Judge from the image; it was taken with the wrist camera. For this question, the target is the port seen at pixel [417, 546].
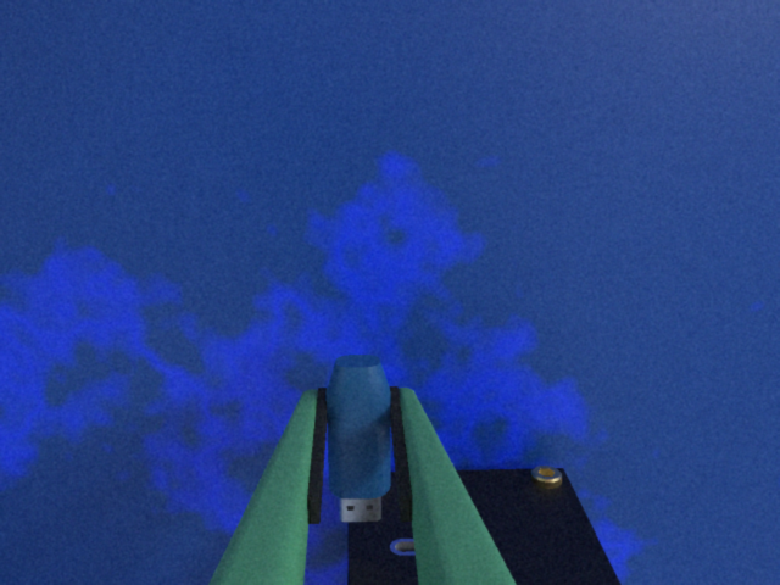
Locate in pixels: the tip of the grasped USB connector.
(360, 518)

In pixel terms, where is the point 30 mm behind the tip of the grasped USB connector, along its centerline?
(358, 377)

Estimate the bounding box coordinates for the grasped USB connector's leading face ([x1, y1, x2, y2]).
[339, 514, 381, 522]

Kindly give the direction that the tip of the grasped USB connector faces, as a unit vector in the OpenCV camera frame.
[0.01, 0.95, 0.30]

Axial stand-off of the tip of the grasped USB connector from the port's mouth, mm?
6.7 mm

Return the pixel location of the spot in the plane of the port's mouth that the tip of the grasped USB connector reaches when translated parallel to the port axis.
(360, 547)

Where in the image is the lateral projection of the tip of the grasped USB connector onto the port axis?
(417, 517)

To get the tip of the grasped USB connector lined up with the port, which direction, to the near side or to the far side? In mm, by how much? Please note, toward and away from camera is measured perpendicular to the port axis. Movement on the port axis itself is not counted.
far side, 0.4 mm

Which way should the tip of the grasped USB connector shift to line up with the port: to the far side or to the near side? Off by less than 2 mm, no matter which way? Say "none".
none

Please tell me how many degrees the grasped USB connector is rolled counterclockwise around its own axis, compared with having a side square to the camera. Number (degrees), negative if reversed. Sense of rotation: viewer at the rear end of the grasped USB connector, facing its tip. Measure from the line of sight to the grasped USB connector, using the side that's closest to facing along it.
0

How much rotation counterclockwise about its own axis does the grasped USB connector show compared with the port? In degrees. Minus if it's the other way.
0
